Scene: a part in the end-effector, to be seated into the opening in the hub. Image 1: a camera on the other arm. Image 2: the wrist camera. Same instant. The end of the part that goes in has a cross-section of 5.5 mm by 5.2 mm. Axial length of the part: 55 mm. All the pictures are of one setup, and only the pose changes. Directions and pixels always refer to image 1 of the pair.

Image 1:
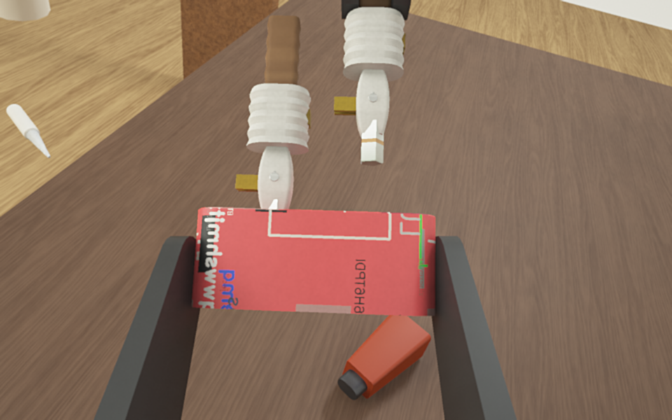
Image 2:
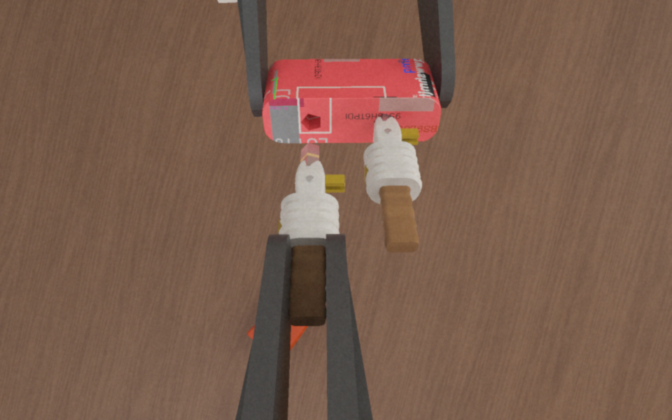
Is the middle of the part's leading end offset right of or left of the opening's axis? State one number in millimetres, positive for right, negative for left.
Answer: 0.0

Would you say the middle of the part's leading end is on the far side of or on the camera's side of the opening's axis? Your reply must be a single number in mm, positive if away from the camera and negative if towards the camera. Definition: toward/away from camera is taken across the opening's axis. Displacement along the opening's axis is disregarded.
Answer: 0.0

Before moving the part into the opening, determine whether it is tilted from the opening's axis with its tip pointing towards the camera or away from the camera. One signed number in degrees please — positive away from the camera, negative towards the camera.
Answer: 0
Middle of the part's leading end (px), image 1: (370, 163)
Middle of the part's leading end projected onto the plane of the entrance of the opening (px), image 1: (369, 217)
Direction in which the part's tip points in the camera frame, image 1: [-0.04, 0.99, -0.14]

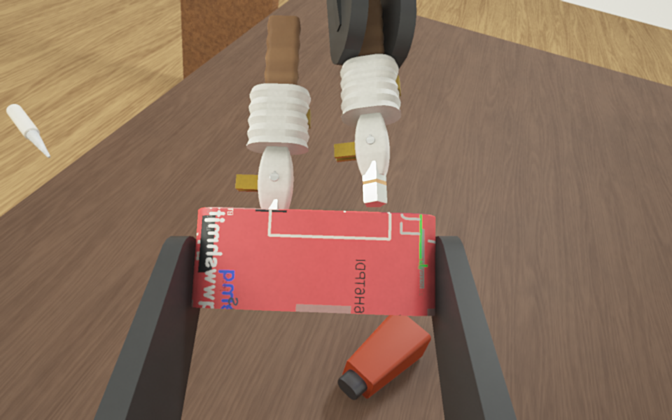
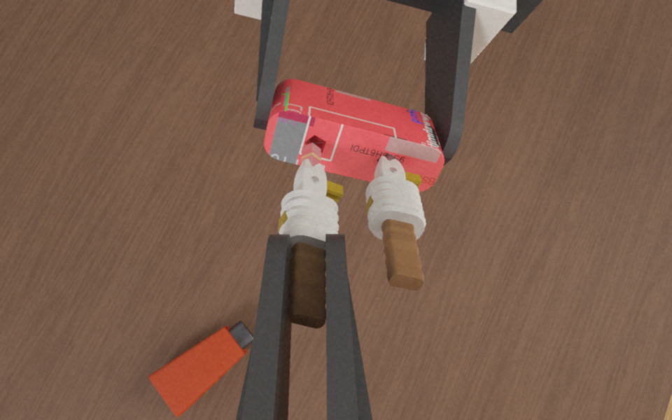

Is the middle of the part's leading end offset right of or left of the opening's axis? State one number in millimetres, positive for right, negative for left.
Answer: 1.2

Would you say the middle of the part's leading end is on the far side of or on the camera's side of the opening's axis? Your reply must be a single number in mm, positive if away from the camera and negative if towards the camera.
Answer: 0.1

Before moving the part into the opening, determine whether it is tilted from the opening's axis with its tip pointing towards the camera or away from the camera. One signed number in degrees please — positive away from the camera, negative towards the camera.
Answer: -8
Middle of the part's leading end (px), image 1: (374, 204)
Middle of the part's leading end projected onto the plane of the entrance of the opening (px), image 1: (374, 217)
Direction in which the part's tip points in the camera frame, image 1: [0.02, 0.96, -0.28]
